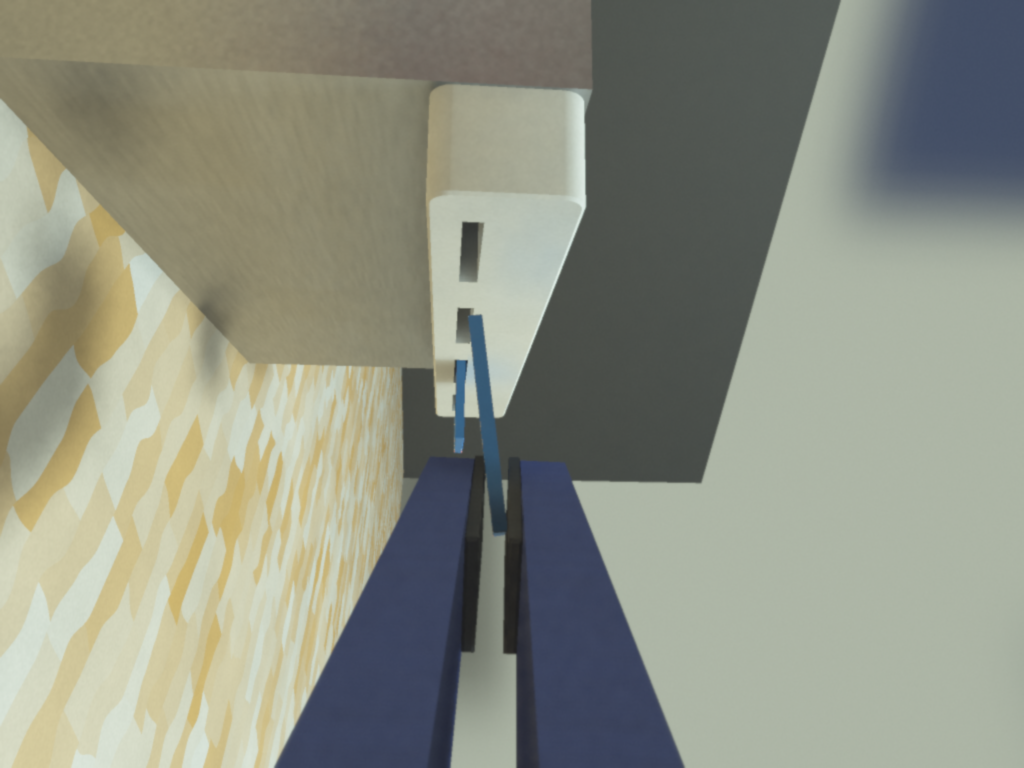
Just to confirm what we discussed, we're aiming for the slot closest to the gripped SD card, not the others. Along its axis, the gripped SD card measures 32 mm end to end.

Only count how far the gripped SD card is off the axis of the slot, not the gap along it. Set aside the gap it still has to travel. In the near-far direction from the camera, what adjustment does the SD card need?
Move it nearer the camera.

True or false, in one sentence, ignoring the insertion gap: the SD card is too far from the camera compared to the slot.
True, it is too far from the camera.

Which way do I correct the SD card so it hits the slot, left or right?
left

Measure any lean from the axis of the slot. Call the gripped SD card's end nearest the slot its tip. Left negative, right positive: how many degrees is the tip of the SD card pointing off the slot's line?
-7.4°

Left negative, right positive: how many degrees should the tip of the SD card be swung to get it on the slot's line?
7.4°

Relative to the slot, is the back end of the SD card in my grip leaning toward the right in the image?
Yes
